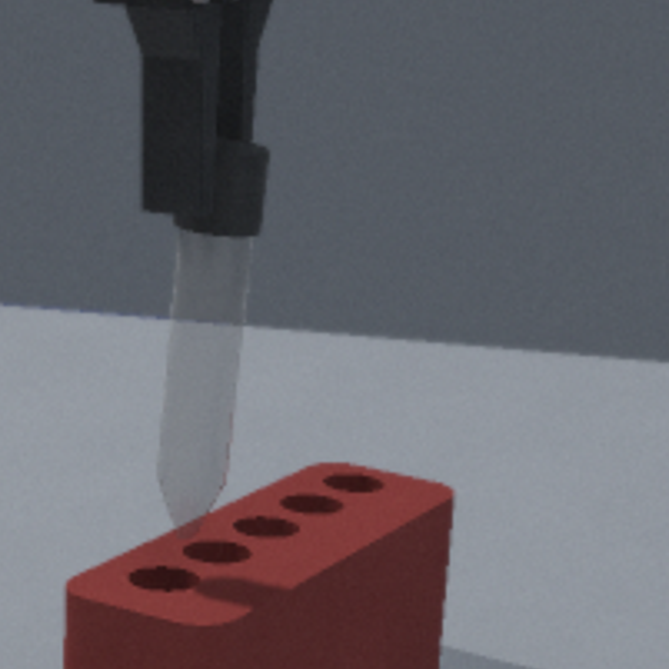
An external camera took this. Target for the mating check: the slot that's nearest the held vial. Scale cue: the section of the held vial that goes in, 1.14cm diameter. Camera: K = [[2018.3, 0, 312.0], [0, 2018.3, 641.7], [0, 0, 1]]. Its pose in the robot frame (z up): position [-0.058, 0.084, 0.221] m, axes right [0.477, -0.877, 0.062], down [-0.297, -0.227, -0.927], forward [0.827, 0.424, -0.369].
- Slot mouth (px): (164, 578)
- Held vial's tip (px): (185, 536)
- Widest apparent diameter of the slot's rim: 73 px
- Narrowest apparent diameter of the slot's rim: 25 px
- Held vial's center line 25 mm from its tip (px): (200, 389)
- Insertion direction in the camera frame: [-0.06, 0.93, 0.37]
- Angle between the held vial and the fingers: 3°
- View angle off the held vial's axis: 70°
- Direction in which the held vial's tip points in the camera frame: [-0.12, 0.92, 0.38]
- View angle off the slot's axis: 70°
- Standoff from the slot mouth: 7.2 mm
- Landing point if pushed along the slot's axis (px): (183, 578)
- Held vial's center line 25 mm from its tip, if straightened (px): (191, 387)
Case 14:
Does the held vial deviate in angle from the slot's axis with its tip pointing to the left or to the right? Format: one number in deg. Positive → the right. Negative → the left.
-3
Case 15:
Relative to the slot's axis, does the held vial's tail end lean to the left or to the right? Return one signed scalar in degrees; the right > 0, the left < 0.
3
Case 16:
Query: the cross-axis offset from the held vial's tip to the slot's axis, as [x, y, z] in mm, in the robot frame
[-2.2, 2.4, 0.0]
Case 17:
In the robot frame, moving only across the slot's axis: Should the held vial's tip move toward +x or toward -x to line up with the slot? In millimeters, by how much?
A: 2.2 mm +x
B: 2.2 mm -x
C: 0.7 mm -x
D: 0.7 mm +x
B
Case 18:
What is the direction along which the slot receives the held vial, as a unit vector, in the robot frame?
[0.00, 0.00, -1.00]
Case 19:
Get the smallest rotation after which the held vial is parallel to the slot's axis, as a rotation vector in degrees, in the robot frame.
[-3, -1, 0]
